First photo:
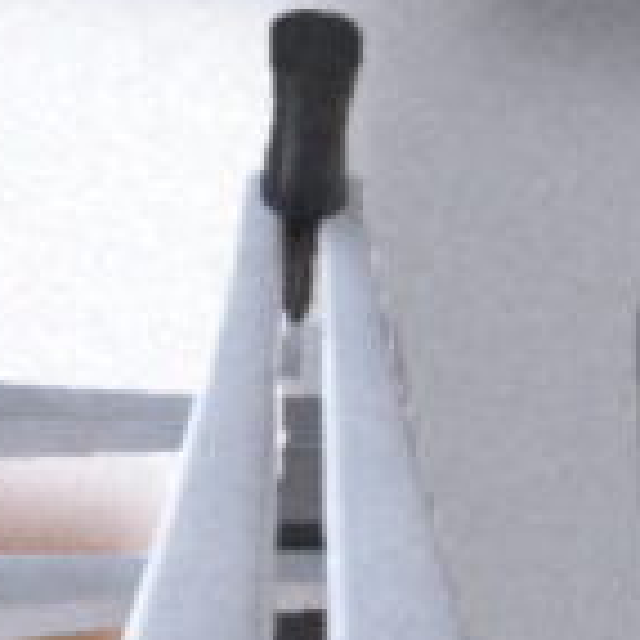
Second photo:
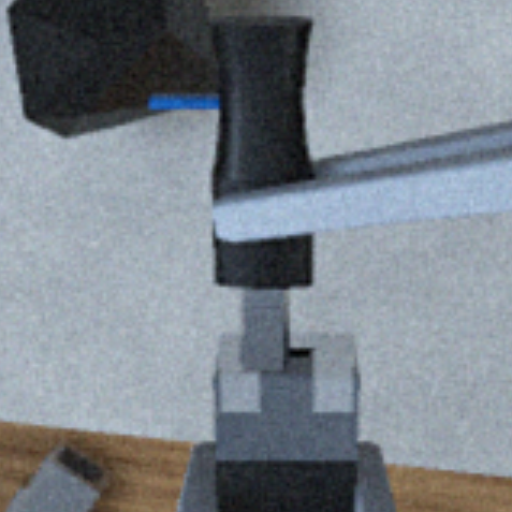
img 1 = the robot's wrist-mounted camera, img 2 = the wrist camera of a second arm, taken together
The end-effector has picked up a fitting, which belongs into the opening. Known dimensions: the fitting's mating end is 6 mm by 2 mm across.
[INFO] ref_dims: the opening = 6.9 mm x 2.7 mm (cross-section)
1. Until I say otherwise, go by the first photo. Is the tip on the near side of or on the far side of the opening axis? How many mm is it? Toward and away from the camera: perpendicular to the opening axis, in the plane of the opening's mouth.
far side, 2.1 mm
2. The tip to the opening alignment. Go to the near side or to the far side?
near side
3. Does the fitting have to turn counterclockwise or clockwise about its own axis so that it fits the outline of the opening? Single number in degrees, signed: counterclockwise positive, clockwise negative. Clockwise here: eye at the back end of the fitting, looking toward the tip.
3
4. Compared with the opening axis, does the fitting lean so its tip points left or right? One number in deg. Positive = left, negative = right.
1
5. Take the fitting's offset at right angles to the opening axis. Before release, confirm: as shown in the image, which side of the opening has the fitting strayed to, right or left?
Left
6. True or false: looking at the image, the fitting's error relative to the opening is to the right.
False
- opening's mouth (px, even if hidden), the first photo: [341, 379]
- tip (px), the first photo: [290, 360]
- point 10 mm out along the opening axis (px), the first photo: [346, 309]
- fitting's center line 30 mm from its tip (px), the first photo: [308, 131]
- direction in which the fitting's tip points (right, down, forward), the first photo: [-0.07, 0.80, 0.60]
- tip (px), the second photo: [264, 368]
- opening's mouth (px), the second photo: [286, 352]
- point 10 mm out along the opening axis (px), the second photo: [286, 277]
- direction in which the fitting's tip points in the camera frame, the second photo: [0.00, 0.89, 0.45]
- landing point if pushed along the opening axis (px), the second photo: [264, 370]
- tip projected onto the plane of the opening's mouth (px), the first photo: [290, 361]
